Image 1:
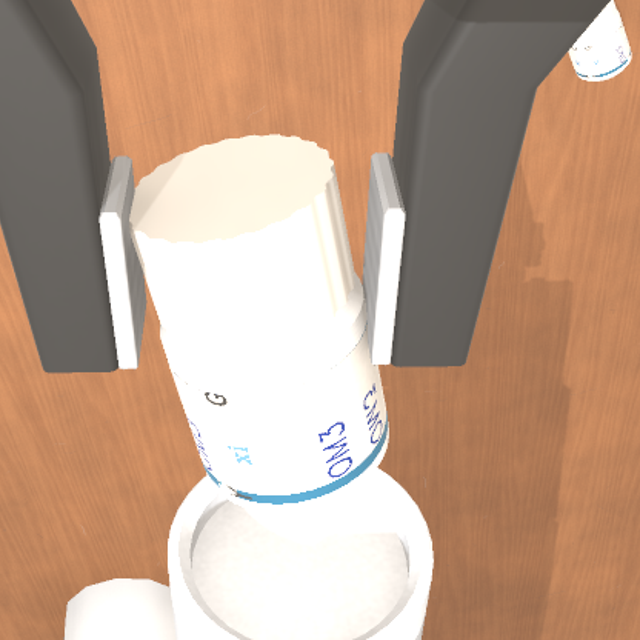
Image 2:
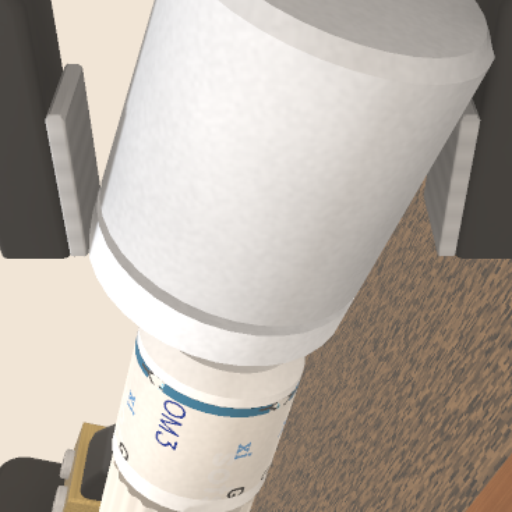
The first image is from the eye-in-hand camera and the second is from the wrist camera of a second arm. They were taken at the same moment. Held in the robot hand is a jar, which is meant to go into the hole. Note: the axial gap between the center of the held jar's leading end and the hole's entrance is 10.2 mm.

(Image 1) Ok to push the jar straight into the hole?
No. Swing the jar's tail end 12° right and 3° toward the camera, pivoting on its leading end. Move the jar 4.1 mm toward the camera. Then slide it straight in.
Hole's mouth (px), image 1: (299, 541)
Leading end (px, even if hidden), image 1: (298, 453)
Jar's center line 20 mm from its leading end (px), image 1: (260, 308)
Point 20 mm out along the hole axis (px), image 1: (303, 417)
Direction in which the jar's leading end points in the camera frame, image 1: [0.21, 0.82, 0.54]
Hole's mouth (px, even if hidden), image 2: (220, 259)
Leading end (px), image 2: (227, 327)
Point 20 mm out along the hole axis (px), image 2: (173, 369)
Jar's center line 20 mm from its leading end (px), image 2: (191, 449)
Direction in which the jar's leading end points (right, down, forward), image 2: [0.25, -0.87, -0.42]
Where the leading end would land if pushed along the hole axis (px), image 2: (254, 269)
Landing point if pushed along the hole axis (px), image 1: (297, 512)
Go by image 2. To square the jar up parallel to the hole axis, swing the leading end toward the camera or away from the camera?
Toward
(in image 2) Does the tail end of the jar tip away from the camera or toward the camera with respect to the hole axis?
Toward
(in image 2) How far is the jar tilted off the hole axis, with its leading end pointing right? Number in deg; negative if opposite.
-7
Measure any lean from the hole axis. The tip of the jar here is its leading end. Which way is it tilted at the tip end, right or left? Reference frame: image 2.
left
